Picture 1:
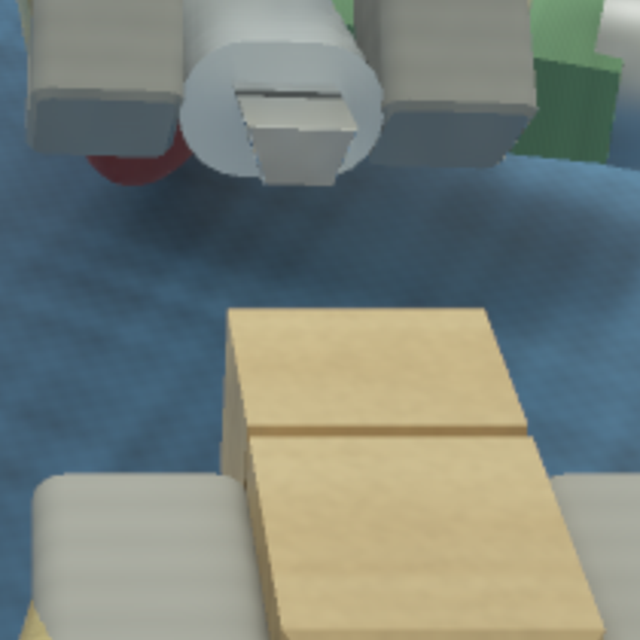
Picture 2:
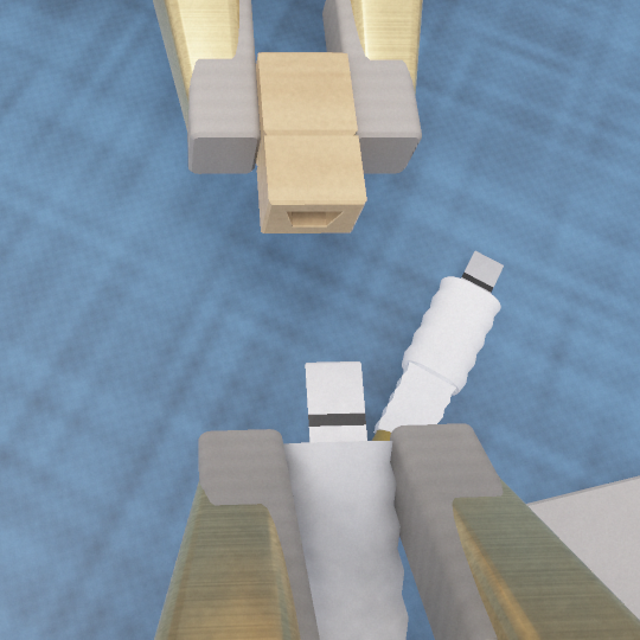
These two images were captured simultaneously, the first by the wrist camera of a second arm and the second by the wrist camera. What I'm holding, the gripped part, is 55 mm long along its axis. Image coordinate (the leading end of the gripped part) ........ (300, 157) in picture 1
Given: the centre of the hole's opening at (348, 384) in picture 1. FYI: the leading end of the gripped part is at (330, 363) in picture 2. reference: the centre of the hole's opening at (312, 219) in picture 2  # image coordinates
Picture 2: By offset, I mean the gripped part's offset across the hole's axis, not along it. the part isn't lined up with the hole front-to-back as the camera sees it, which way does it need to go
back, away from the camera
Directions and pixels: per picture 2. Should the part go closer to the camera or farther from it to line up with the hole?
Farther
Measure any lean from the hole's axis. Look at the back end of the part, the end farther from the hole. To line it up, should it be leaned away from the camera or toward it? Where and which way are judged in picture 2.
Toward it
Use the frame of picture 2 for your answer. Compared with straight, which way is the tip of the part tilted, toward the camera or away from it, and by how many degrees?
Toward the camera, 9°
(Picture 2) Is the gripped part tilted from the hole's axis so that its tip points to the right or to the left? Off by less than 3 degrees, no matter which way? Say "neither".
neither
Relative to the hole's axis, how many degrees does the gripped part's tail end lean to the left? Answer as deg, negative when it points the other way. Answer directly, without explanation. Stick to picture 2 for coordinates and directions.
2
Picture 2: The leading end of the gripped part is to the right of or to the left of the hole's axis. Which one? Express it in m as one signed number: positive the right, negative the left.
0.000
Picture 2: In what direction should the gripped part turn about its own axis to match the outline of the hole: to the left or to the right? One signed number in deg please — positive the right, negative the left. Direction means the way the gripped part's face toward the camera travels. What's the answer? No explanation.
2
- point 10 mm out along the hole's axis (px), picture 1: (321, 278)
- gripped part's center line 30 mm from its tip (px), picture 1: (244, 21)
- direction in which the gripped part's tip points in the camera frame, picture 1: [0.00, 0.25, -0.97]
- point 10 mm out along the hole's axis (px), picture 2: (319, 291)
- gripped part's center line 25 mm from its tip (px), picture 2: (346, 597)
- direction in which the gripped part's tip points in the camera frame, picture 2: [-0.03, -0.96, 0.29]
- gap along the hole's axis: 0.020 m
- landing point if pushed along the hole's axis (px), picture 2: (315, 212)
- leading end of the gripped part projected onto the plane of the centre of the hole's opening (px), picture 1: (350, 347)
